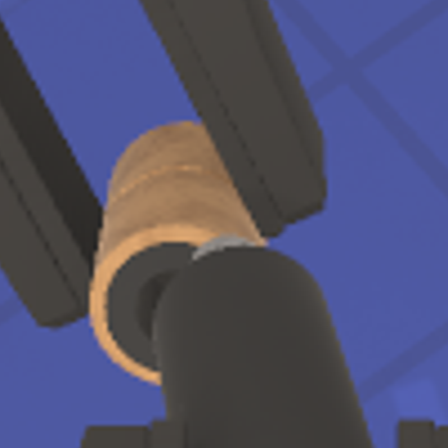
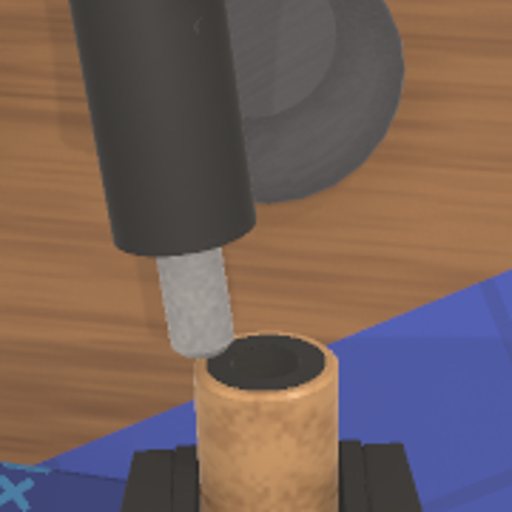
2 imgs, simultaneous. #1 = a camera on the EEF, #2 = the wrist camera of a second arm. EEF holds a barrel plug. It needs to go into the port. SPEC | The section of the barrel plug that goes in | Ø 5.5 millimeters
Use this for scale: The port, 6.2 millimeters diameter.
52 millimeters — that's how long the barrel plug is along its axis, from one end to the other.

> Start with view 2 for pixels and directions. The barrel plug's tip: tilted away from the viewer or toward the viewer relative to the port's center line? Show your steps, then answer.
If it were straight, the barrel plug would be seen about 63° from end-on
It's seen about 66° from end-on
Its rear end leans 66 - 63 = 3° away from the viewer, so its tip points toward the viewer
Answer: Toward
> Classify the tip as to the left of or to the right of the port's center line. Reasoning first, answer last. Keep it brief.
Tip at (204, 349), port at (265, 362)
Gap along the axis ≈ 2.7 mm
Pushed straight in, it lands at (205, 377)
Its miss has a component of 60.8 px to the left
Scale that way ≈ 11.41 px/mm
Offset = 60.8 / 11.41 = 5.3 mm
Answer: Left
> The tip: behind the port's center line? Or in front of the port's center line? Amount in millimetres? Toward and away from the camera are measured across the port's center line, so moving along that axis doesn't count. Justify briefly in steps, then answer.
View 2: tip at (204, 349), port at (265, 362)
View 1: tip at (226, 266), port at (176, 309)
Let g be the gap along the axis, d the offset away from view 2's camera, and s the offset to the right in view 2
s ≈ -5.3 mm
In view 2 it looks 1.3 mm out along the axis: 0.88 g + 0.47 d + 0.01 s = 1.3
In view 1 it looks -3.4 mm out along the axis: 0.39 g + 0.77 d + 0.5 s = -3.4
Solving: g = 2.8 mm, d = -2.4 mm
Answer: In front, 2.4 mm
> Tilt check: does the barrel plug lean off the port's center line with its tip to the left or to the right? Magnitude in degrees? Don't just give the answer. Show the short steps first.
Tip at (204, 349)
20 mm back along its center line: (167, 123)
If it were straight, that would be at (193, 125)
The difference has a component of 25.7 px to the left
At about 12.49 px/mm, that's 25.7 / 12.49 = 2.1 mm
Its rear end leans asin(2.1 / 20) = 6° that way, so its tip points to the right
Answer: Right, 6°
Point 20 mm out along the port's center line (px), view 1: (164, 426)
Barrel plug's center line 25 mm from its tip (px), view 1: (263, 416)
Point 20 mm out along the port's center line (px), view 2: (259, 145)
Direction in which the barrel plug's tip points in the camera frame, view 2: [0.14, 0.86, 0.49]
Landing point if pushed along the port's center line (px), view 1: (227, 252)
